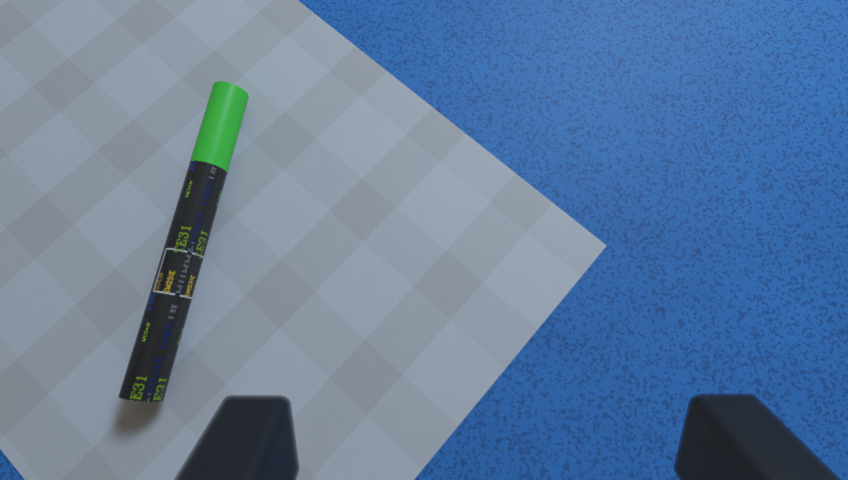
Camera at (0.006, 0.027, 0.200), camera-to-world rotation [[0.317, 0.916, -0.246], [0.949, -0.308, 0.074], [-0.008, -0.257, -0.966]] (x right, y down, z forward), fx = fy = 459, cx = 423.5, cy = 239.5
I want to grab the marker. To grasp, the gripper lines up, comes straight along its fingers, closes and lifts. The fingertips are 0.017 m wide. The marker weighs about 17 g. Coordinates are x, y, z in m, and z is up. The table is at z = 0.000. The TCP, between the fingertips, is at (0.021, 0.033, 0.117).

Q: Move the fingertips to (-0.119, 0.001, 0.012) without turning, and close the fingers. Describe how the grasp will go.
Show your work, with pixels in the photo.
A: Open fingertips: (217, 113) and (359, 112)
Their height above the table: 0.012 m
Way in: a finger hits the marker at (206, 135).
Answer: A finger hits the marker on the way in.

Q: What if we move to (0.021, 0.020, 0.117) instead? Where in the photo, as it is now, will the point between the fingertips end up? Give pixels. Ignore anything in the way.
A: (418, 460)

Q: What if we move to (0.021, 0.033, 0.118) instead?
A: (488, 437)

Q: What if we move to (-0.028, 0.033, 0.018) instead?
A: (414, 273)

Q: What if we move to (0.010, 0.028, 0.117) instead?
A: (443, 380)

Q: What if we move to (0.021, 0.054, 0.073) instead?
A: (543, 382)

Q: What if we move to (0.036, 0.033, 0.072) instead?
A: (486, 470)

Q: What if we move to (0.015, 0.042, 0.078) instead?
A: (494, 378)

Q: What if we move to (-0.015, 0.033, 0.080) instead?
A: (423, 277)
